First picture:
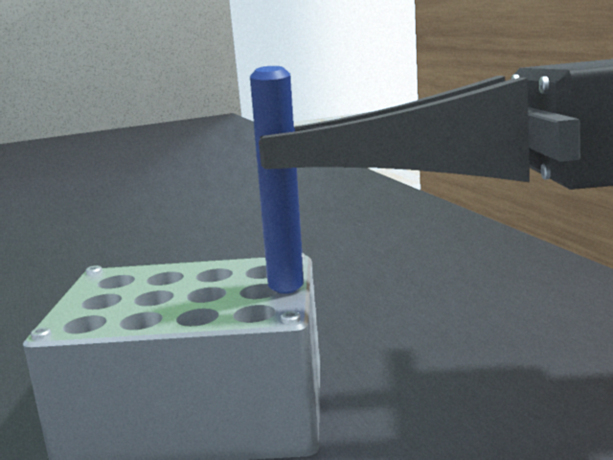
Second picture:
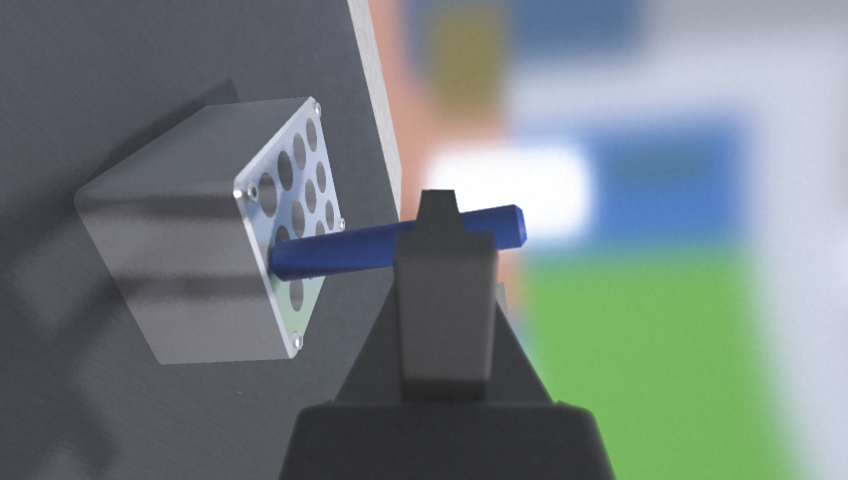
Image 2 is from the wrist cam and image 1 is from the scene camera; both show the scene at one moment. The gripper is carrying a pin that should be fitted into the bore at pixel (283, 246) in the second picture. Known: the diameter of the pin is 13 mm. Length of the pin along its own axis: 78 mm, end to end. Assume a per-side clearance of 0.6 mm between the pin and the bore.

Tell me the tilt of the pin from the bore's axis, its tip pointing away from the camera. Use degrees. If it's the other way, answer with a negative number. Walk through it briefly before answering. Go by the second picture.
If it were straight, the pin would be seen about 68° from end-on
It's seen about 63° from end-on
Its tail end leans 68 - 63 = 5° closer to the camera, so its tip points farther from the camera
Final answer: 5
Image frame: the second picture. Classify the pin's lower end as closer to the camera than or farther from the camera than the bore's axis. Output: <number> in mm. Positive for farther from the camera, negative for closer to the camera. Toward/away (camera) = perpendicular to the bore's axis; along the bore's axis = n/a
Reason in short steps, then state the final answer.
The second picture: tip at (276, 262), bore at (283, 246)
The first picture: tip at (286, 287), bore at (259, 291)
Let g be the gap along the axis, d the offset away from the second picture's camera, and s the offset downward in the second picture
s ≈ 5.1 mm
In the second picture it looks -2.4 mm out along the axis: 0.93 g + 0.36 d - 0.01 s = -2.4
In the first picture it looks 9.6 mm across the axis (right is positive): -0.78 d + 0.63 s = 9.6
Solving: g = 0.6 mm, d = -8.2 mm
Final answer: -8.2
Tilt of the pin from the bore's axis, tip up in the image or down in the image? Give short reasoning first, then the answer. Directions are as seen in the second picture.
Tip at (276, 262)
50 mm back along its center line: (430, 238)
If it were straight, that would be at (433, 252)
The difference has a component of 14.2 px up in the image
At about 3.28 px/mm, that's 14.2 / 3.28 = 4.3 mm
Its tail end leans asin(4.3 / 50) = 5° that way, so its tip points down in the image
Final answer: Down
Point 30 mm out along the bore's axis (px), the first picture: (250, 210)
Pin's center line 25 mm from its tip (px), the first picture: (281, 223)
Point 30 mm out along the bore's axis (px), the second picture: (371, 240)
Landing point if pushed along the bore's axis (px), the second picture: (274, 262)
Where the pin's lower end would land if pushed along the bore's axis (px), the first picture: (286, 289)
